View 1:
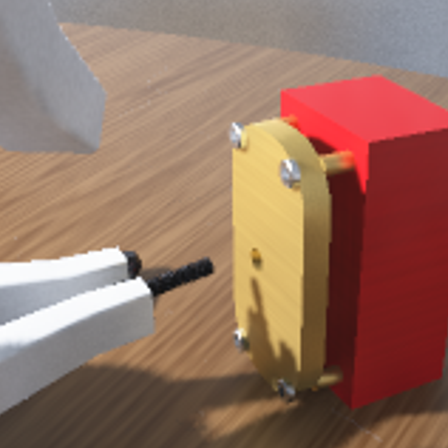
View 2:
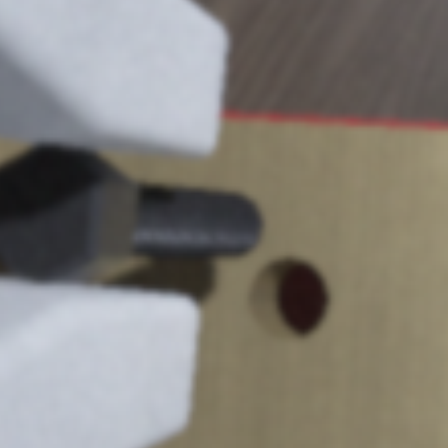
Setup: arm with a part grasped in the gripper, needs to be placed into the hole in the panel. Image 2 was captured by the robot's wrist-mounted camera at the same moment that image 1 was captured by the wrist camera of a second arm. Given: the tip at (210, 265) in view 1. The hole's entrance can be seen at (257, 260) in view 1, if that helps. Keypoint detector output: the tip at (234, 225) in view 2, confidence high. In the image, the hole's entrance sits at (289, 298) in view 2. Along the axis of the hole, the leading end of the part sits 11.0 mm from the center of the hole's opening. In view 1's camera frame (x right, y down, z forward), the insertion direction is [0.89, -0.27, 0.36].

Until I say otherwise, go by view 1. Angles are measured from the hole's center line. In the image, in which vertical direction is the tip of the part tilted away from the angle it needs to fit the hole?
Up
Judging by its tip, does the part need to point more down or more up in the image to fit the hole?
down
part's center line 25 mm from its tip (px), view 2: (52, 214)
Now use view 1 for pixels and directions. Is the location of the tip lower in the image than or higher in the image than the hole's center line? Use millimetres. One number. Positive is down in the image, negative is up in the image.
-1.8
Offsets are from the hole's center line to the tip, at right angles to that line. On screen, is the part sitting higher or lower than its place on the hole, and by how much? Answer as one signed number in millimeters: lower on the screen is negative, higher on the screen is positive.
+1.8 mm
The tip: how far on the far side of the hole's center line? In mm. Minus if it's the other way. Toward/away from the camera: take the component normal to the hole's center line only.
5.2
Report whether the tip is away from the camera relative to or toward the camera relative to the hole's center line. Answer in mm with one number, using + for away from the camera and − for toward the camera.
5.2
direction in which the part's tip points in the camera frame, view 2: [0.26, 0.01, 0.96]
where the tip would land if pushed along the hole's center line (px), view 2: (278, 230)
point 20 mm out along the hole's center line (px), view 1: (187, 278)
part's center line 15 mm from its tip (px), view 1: (158, 285)
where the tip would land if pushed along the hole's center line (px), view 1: (247, 255)
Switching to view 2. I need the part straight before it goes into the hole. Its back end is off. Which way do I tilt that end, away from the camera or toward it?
Toward the camera.
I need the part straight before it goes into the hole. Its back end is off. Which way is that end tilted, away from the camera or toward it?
Away from the camera.
